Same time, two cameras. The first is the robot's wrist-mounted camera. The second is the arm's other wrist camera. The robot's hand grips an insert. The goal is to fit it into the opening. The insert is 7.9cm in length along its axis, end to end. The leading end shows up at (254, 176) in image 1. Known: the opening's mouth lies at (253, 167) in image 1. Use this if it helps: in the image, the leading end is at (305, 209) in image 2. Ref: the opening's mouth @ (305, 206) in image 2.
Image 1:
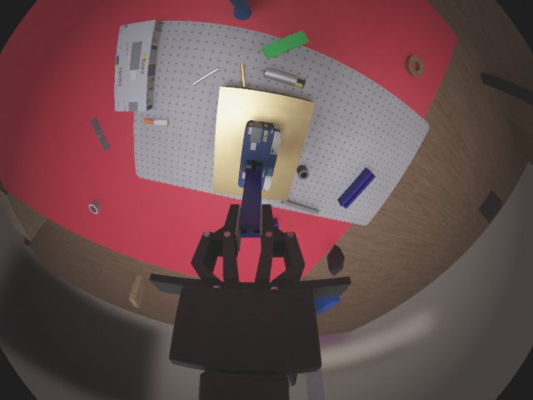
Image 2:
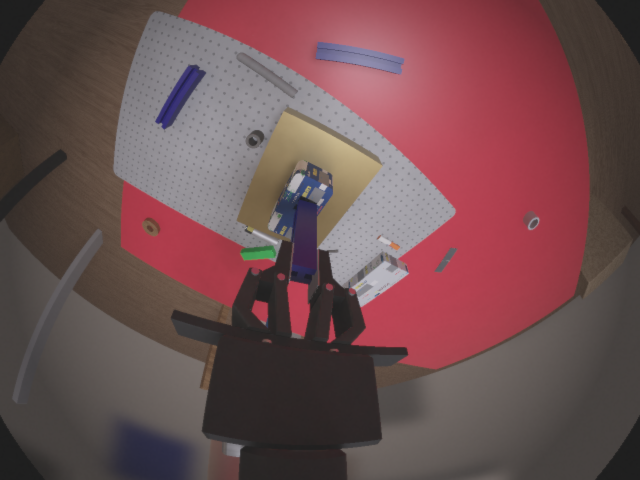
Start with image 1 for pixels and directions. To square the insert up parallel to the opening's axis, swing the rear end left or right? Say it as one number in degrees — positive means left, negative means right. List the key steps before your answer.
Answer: Leading end at (254, 176)
50 mm back along its center line: (251, 207)
If it were straight, that would be at (253, 205)
The difference has a component of 1.4 px left
At about 1.1 px/mm, that's 1.4 / 1.1 = 1.3 mm
Its rear end leans asin(1.3 / 50) = 1° that way, so its leading end points right
So: -1
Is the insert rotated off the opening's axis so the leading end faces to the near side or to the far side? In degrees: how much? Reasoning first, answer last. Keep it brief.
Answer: If it were straight, the insert would be seen about 31° from end-on
It's seen about 34° from end-on
Its rear end leans 34 - 31 = 3° to the far side, so its leading end points to the near side
So: Near side, 3 degrees
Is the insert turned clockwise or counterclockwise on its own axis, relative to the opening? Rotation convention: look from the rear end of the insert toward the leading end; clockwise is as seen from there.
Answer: Counterclockwise
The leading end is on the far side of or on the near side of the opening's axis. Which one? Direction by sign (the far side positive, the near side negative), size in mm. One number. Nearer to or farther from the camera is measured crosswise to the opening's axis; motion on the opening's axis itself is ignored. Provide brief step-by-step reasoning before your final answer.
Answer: Image 1: leading end at (254, 176), opening at (253, 167)
Image 2: leading end at (305, 209), opening at (305, 206)
Let g be the gap along the axis, d the offset away from image 1's camera, and s the offset to the right in image 1
s ≈ 0.6 mm
In image 1 it looks 10.0 mm out along the axis: 0.47 g + 0.88 d = 10.0
In image 2 it looks 2.6 mm out along the axis: 0.58 g - 0.8 d - 0.19 s = 2.6
Solving: g = 11.7 mm, d = 5.1 mm
So: +5.1
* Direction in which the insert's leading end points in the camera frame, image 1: [-0.01, -0.65, 0.76]
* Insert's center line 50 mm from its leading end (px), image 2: (302, 245)
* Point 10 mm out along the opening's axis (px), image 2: (304, 212)
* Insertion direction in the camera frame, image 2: [0.03, -0.68, 0.73]
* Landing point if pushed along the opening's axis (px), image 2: (306, 202)
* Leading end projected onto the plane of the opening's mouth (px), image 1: (254, 171)
